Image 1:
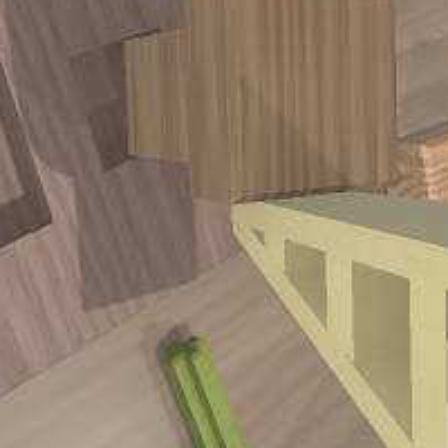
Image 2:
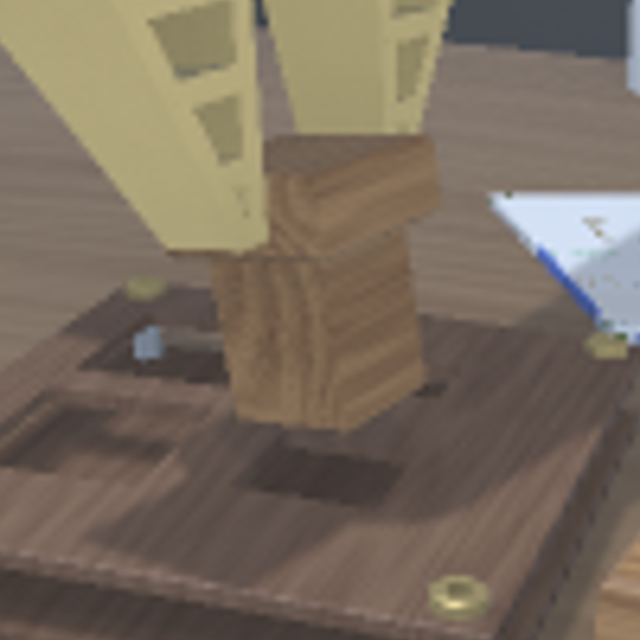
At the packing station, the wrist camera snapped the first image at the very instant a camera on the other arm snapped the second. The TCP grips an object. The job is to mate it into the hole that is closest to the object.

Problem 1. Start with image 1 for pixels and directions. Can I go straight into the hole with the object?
Not yet. Swing the object's rear end 2° up in the image and 9° away from the camera, pivoting on its tip. Twist it 16° counterclockwise, as seen from its rear end. Shift the object 1 mm toward the camera. Then slide it straight in.
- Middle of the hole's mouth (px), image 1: (132, 97)
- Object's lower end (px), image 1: (175, 96)
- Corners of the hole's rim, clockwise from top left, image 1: (68, 57), (159, 26), (190, 132), (104, 172)
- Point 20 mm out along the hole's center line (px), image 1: (214, 87)
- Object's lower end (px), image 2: (332, 400)
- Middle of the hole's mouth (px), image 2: (327, 467)
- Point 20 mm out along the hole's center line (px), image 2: (329, 324)
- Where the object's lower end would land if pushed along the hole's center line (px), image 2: (331, 471)
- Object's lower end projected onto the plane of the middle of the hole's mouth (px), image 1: (137, 100)

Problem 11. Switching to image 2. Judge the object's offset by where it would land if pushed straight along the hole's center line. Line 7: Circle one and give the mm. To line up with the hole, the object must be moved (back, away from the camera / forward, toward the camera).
Back, away from the camera, 1 mm

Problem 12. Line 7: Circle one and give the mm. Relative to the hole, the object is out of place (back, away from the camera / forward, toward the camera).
Forward, toward the camera, 1 mm
